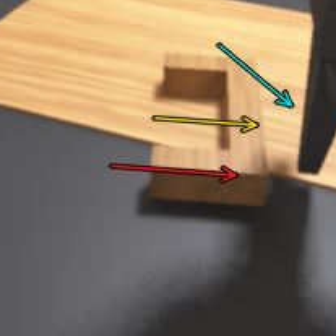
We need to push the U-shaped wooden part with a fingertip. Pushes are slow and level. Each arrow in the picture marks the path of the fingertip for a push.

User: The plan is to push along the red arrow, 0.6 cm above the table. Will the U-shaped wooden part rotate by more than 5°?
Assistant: Yes.
